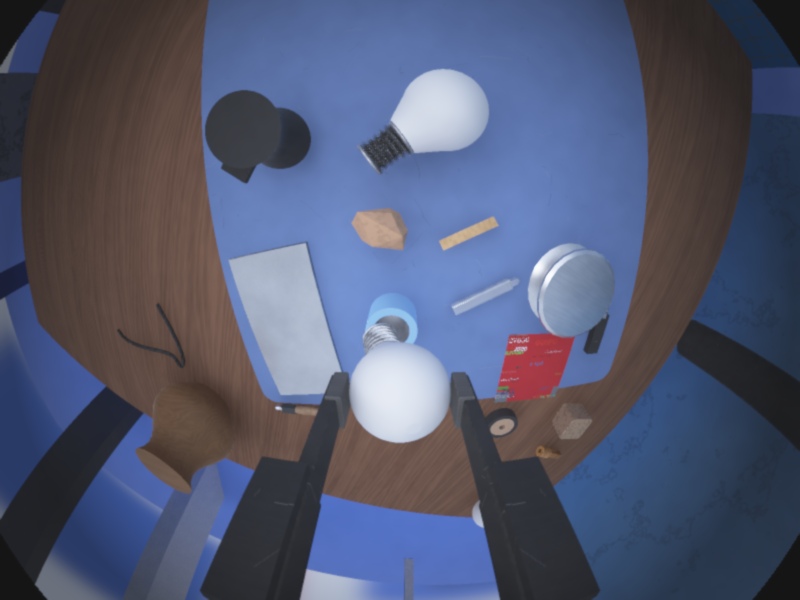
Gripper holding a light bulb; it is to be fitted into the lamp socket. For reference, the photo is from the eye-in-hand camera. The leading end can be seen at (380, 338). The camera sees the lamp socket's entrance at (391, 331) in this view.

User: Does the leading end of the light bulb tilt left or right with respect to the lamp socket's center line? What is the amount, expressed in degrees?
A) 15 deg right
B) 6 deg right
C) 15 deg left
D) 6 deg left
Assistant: C

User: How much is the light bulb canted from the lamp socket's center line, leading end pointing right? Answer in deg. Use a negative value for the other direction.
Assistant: -15

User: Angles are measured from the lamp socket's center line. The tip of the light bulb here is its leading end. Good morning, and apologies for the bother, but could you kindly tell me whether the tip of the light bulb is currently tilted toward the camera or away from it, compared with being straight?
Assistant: Away

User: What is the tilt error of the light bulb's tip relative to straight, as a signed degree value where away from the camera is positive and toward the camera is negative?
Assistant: +2°

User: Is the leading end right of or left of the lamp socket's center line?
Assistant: Left

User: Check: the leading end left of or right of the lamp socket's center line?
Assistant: Left

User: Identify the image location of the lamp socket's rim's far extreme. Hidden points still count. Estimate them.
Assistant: (389, 346)

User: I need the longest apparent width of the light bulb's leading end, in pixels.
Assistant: 33 px

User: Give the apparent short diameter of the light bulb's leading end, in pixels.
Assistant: 28 px

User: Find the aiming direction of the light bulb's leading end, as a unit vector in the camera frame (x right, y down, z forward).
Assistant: [-0.24, -0.39, 0.89]

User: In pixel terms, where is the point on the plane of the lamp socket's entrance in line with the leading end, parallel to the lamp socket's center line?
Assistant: (381, 330)

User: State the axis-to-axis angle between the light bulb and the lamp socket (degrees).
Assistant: 15 deg
